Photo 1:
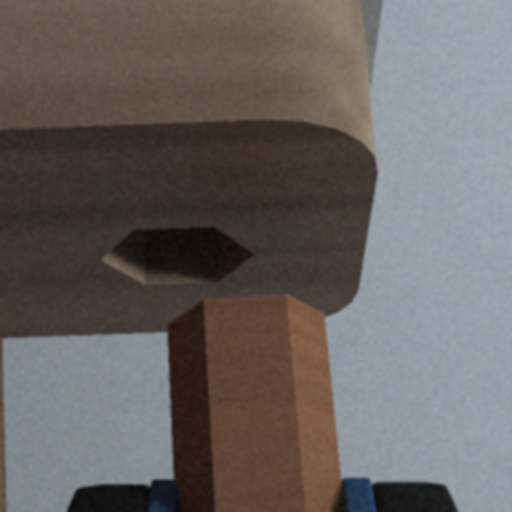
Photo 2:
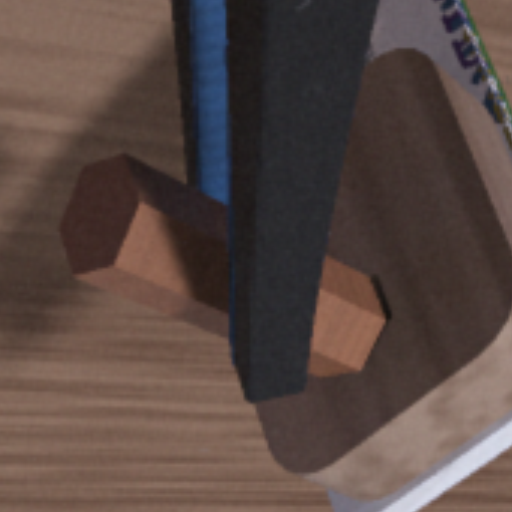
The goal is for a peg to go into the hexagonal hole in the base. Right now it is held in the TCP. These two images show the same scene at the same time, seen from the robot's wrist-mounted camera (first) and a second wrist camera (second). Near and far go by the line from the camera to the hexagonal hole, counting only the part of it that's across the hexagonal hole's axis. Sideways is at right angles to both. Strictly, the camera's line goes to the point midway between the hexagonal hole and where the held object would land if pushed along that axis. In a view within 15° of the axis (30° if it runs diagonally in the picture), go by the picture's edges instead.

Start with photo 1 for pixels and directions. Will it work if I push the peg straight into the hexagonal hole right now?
Not yet. Tilt the peg's tail end 3 degrees towards the camera, pivoting on its tip. Shift the peg 5.0 mm left and 2.1 mm away from the camera. Then guide it straight in.
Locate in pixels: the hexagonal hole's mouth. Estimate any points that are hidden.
x=178, y=257
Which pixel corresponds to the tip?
x=245, y=319
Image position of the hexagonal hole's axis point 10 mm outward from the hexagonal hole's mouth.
x=179, y=381
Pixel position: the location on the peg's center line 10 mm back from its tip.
x=255, y=456
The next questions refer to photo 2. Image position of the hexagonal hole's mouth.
x=350, y=322
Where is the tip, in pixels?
x=344, y=328
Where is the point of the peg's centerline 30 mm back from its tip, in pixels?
x=144, y=236
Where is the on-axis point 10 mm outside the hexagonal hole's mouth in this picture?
x=296, y=290
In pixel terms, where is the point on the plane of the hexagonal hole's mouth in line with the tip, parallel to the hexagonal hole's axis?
x=376, y=346
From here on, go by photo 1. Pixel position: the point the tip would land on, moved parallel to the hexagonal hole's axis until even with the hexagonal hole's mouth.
x=242, y=243
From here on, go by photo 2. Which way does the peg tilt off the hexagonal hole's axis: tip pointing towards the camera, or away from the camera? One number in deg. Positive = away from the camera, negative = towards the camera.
0
